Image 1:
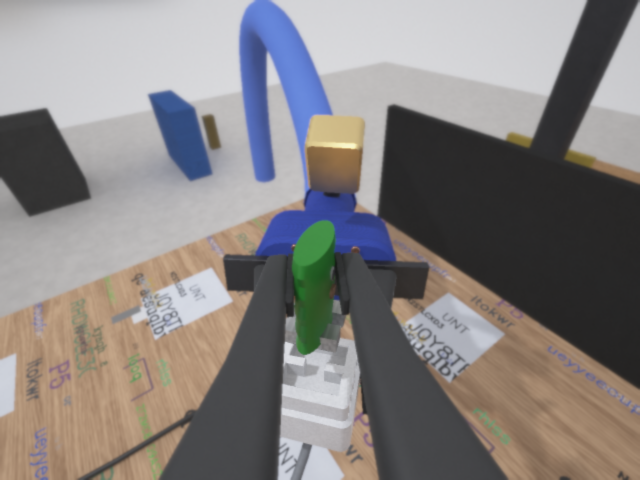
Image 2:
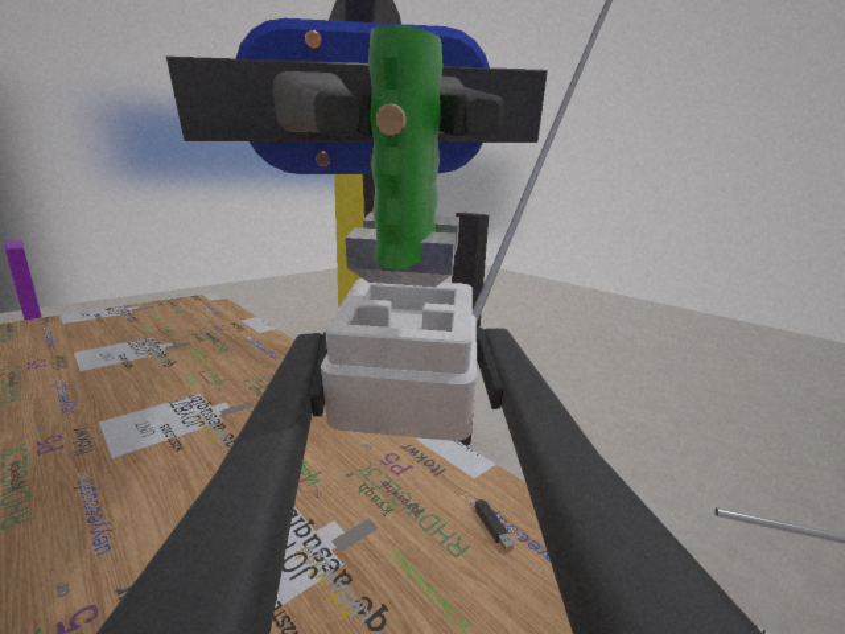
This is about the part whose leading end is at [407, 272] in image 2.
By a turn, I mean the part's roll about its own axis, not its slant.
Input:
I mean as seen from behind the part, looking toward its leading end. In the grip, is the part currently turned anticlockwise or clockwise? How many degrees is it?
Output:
18 degrees clockwise

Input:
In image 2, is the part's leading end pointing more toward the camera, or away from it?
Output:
Away

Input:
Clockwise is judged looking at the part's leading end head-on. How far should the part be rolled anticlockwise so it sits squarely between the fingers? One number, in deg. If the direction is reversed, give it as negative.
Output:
-18
